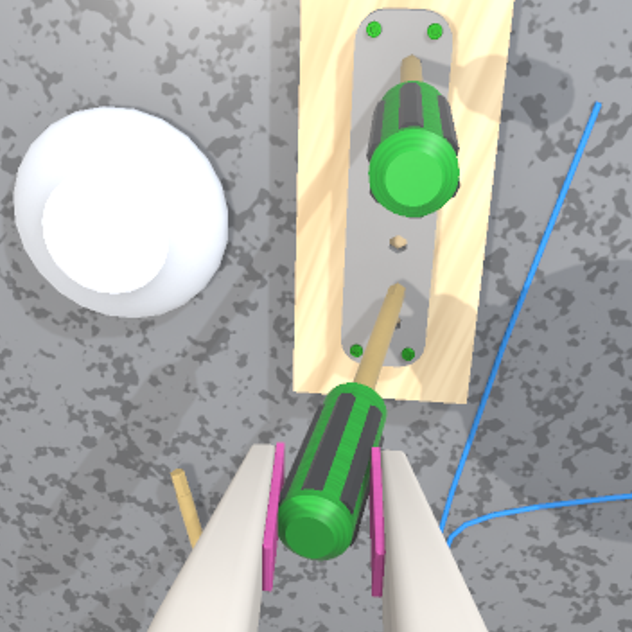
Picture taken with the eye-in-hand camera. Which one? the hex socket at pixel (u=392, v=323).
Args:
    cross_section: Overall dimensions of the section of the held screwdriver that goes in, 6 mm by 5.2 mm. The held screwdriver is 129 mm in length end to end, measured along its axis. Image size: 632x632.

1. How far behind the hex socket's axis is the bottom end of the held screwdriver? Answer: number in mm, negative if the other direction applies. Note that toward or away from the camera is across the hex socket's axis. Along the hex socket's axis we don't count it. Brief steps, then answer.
Tip at (397, 290), hex socket at (392, 323)
Gap along the axis ≈ 5.8 mm
Pushed straight in, it lands at (397, 284)
Its miss has a component of 39.2 px toward the viewer
Scale that way ≈ 2.75 px/mm
Offset = 39.2 / 2.75 = 14.3 mm
Answer: -14.3

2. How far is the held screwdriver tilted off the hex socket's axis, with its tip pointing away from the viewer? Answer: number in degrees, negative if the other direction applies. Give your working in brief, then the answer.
If it were straight, the held screwdriver would be seen about 23° from end-on
It's seen about 23° from end-on
Its tail end leans 23 - 23 = 0°
Answer: 0

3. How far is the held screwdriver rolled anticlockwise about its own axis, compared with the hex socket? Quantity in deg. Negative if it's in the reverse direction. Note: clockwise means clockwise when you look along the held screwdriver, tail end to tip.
0

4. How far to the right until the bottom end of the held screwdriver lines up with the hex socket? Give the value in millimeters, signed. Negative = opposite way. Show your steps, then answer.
Tip at (397, 290), hex socket at (392, 323)
Gap along the axis ≈ 5.8 mm
Pushed straight in, it lands at (397, 284)
Its miss has a component of 4.0 px to the right
Scale that way ≈ 3.03 px/mm
Offset = 4.0 / 3.03 = 1.3 mm
Answer: -1.3

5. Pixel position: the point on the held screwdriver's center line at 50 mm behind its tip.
(372, 359)

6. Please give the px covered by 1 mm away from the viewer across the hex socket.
2.7

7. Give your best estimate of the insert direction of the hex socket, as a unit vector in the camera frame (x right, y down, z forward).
[0.12, -0.43, 0.90]

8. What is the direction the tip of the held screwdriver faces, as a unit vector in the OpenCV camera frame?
[0.24, -0.41, 0.88]

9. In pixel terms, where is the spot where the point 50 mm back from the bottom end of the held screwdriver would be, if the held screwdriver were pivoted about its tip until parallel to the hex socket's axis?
(395, 362)

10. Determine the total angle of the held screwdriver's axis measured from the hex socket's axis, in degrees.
7 degrees
